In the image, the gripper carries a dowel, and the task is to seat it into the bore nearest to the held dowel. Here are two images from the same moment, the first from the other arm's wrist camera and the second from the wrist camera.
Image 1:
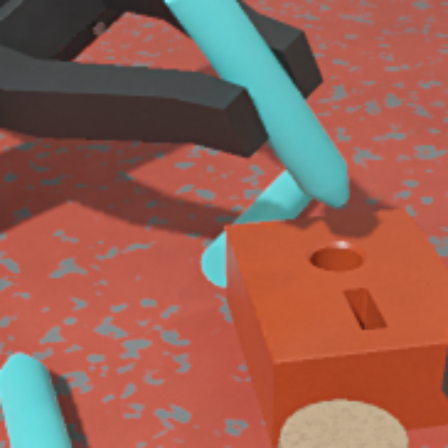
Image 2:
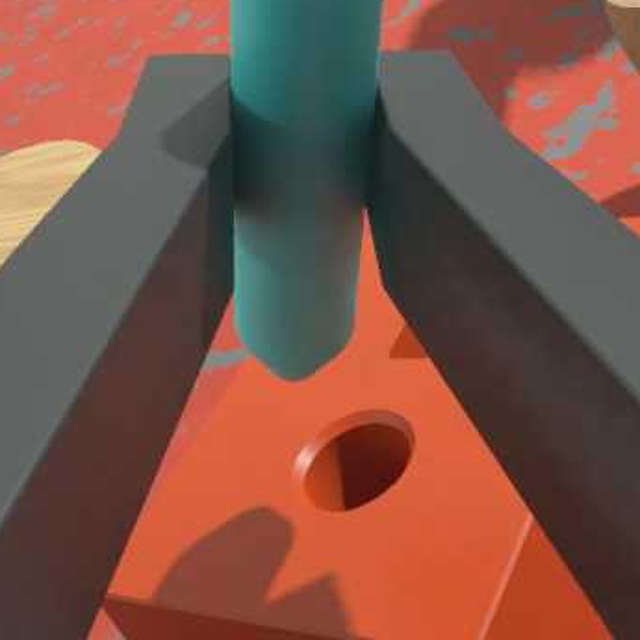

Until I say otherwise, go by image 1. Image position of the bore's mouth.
[336, 255]
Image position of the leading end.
[339, 200]
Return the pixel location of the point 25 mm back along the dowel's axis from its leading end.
[289, 127]
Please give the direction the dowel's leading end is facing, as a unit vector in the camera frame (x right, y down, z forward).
[0.60, 0.68, 0.41]
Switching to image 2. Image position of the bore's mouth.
[352, 459]
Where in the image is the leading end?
[292, 360]
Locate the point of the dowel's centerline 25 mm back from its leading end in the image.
[297, 224]
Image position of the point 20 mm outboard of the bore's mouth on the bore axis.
[281, 340]
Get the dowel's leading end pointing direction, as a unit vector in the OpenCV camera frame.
[0.01, 0.72, 0.69]
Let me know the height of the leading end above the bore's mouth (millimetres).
16.7
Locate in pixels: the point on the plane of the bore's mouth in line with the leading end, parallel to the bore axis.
[351, 458]
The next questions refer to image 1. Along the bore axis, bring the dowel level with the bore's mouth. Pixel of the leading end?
[337, 256]
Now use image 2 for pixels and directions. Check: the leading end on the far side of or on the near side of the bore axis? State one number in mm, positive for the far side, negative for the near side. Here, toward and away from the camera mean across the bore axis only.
+0.2
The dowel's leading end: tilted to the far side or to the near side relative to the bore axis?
Far side
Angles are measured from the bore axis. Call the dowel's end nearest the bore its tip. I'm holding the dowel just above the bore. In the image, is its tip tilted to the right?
No
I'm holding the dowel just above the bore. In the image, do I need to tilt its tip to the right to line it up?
Yes
